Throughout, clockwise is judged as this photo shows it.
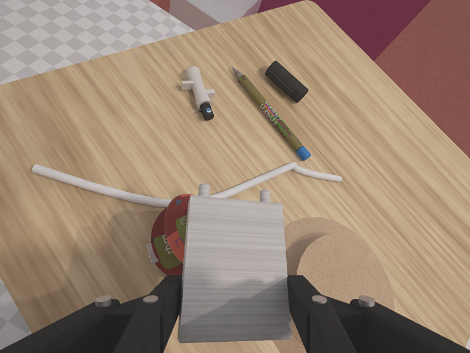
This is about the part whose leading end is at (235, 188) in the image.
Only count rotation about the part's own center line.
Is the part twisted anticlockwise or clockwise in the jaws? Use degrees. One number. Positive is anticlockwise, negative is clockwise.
-15

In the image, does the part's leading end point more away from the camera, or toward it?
away

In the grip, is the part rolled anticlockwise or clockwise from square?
clockwise
